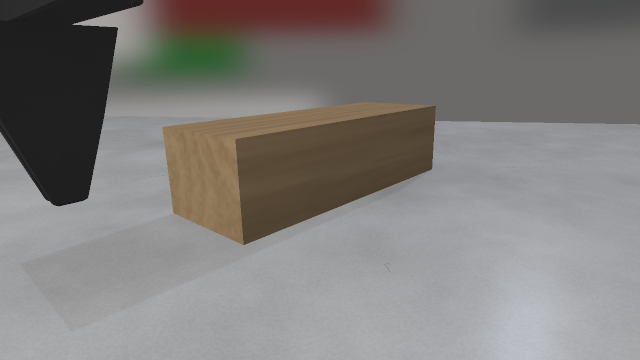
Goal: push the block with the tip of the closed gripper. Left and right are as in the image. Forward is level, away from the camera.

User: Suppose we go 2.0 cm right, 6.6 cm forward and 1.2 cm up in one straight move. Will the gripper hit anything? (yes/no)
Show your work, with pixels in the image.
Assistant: Path of the gripper's tip: (66, 200) to (196, 127)
Height above the table: 2.2 cm to 3.5 cm
After 4.3 cm, a finger hits the block at (164, 127).
Answer: yes
